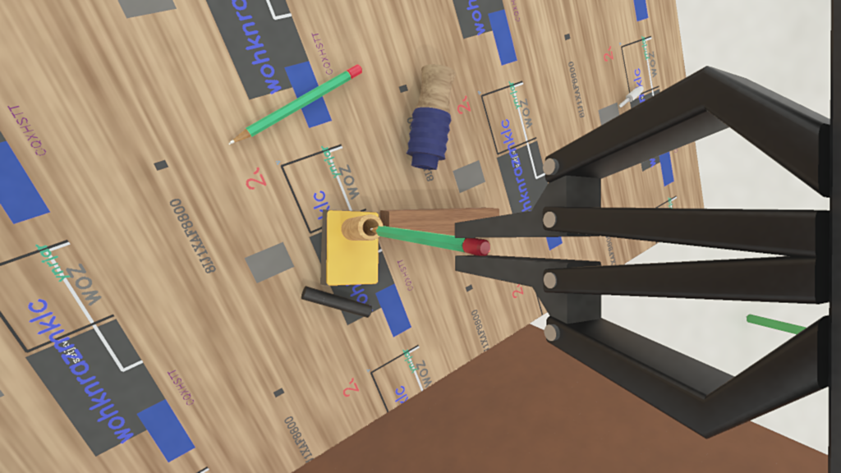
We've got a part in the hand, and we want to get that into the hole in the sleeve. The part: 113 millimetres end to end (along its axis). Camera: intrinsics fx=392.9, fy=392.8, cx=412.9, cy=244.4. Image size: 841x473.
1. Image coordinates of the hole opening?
(370,227)
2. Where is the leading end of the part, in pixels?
(370,229)
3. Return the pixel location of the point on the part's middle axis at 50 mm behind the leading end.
(408,235)
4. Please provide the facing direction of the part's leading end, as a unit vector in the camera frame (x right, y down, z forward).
[-0.50, -0.10, 0.86]
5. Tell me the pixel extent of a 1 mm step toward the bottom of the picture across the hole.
1.5
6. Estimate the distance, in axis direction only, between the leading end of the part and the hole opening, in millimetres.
1.9 mm
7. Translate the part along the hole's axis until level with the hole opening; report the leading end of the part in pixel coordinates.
(369,229)
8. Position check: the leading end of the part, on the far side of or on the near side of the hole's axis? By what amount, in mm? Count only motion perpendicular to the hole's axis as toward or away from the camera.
Near side, 0.9 mm
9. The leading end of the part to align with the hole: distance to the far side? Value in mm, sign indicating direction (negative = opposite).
0.9
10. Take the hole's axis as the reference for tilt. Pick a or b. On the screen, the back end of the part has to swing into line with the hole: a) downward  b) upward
b
